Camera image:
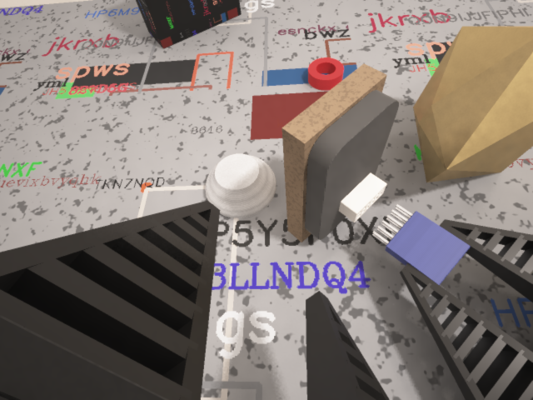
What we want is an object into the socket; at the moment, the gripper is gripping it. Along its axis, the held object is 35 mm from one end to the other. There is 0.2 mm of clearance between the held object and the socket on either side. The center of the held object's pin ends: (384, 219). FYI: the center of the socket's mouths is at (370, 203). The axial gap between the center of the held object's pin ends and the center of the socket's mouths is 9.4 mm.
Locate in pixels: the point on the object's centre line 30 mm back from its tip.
(442, 260)
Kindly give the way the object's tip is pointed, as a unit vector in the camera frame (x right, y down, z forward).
[-0.69, -0.57, 0.45]
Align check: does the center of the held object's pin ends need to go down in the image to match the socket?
No
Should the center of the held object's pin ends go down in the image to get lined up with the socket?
No
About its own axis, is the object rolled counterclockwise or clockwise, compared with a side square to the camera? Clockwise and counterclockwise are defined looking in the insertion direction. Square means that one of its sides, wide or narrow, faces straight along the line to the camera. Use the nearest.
Clockwise
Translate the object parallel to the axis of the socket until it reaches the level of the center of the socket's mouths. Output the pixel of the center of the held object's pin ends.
(368, 208)
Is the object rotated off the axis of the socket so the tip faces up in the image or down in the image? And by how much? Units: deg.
Down, 1°
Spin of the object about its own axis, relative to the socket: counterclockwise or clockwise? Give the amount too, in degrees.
Counterclockwise, 13°
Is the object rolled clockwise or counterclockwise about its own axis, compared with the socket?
Counterclockwise
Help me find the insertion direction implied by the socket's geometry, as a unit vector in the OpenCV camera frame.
[-0.69, -0.58, 0.43]
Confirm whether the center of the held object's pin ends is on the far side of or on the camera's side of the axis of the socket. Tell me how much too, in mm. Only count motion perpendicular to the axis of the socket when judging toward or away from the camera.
Can't tell exactly from this view: somewhere between 2.0 mm to the far side and 13.0 mm to the far side. A closer look or another angle would help.
